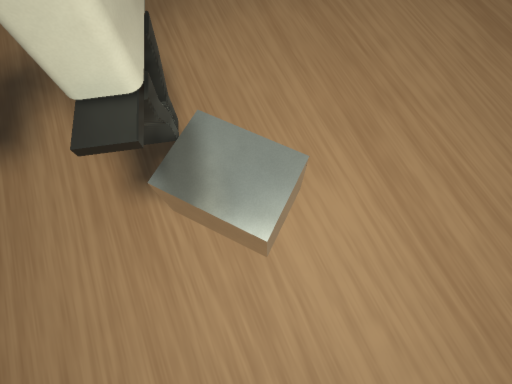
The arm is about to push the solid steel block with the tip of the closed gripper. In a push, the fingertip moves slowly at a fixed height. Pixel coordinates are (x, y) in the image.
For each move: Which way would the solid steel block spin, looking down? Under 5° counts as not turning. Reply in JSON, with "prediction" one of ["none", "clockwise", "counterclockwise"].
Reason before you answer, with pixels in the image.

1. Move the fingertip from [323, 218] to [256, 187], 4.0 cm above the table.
Center of mass: [233, 186]
The line of the push goes through the center of mass.
That leaves almost no lever to turn it.
Answer: {"prediction": "none"}
